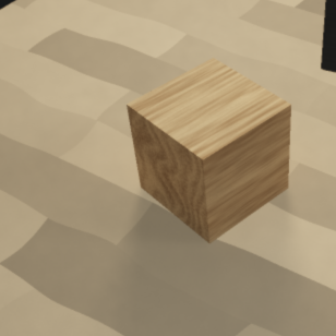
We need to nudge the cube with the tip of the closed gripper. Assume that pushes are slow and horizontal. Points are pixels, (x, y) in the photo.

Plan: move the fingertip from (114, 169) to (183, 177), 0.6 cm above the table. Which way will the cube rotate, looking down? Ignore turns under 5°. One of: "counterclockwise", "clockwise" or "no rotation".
counterclockwise
